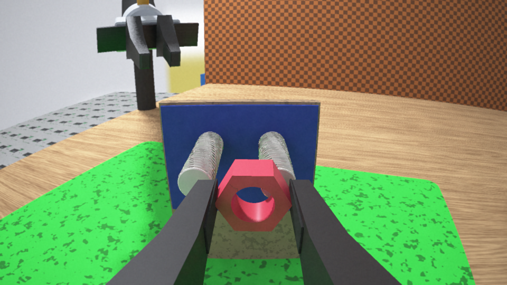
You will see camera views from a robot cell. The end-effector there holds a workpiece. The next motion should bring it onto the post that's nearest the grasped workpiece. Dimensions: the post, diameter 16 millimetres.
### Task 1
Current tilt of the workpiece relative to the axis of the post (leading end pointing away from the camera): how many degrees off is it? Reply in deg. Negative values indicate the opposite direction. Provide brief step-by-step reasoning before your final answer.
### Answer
Leading end at (253, 186)
10 mm back along its center line: (253, 200)
If it were straight, that would be at (253, 199)
The difference has a component of 0.9 px further from the camera
At about 2.2 px/mm, that's 0.9 / 2.2 = 0.4 mm
Its back end leans asin(0.4 / 10) = 2° that way, so its leading end points nearer to the camera
Answer: -2
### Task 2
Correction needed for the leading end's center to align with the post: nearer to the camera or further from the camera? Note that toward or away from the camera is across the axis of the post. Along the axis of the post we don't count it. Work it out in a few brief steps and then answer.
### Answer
Leading end at (253, 186), post at (278, 185)
Gap along the axis ≈ 1.9 mm
Pushed straight on, it lands at (253, 184)
Its miss has a component of 2.5 px nearer to the camera
Scale that way ≈ 2.07 px/mm
Offset = 2.5 / 2.07 = 1.2 mm
Answer: further
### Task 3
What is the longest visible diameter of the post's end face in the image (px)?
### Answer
34
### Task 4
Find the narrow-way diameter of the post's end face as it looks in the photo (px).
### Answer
29
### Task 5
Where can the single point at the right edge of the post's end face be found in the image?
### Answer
(295, 183)
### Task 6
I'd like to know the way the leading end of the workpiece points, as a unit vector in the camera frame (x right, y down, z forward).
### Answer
[0.03, -0.38, 0.93]
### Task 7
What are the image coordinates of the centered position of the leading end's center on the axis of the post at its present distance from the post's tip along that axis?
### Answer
(278, 187)
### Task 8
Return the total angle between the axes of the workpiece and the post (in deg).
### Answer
3
